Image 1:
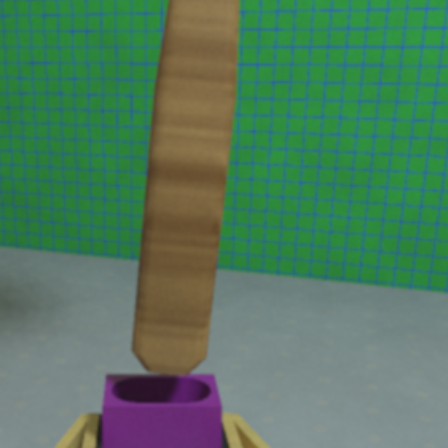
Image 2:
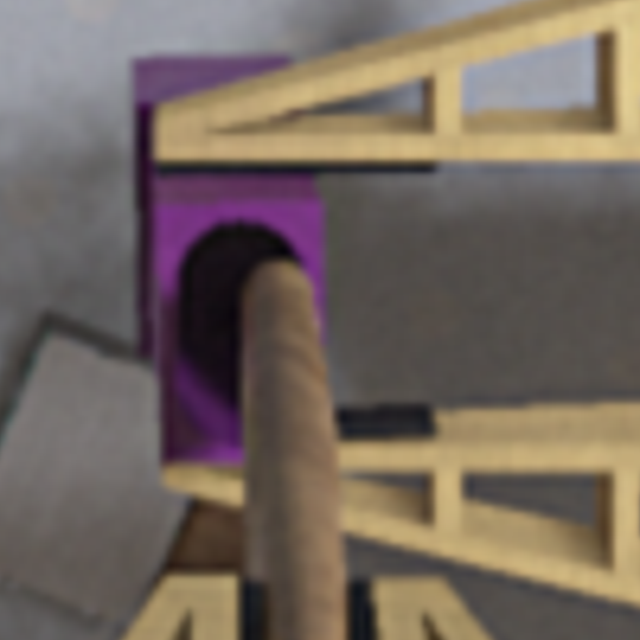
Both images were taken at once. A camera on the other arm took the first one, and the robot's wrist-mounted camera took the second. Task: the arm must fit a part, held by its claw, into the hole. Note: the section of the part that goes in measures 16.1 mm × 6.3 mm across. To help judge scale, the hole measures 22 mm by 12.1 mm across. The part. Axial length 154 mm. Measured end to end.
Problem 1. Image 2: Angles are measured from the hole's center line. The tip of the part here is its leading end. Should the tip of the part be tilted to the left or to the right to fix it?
The tip should be tilted to the left.
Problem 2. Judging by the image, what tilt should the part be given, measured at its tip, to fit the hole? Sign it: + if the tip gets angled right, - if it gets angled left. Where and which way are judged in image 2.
-2°
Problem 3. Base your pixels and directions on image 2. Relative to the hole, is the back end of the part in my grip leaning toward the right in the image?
No
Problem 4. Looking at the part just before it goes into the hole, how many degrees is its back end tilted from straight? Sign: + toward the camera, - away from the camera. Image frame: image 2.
+5°
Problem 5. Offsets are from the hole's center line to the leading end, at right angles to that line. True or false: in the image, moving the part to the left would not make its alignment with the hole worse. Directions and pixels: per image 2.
True
